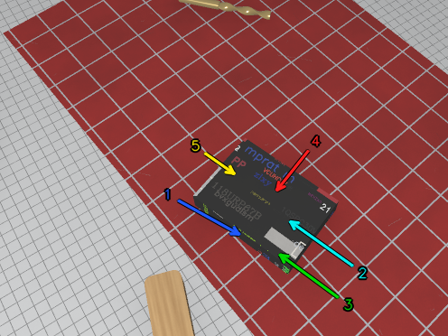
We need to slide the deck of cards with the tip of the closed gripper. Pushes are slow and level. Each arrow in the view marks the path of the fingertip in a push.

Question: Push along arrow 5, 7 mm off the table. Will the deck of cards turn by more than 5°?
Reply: No.
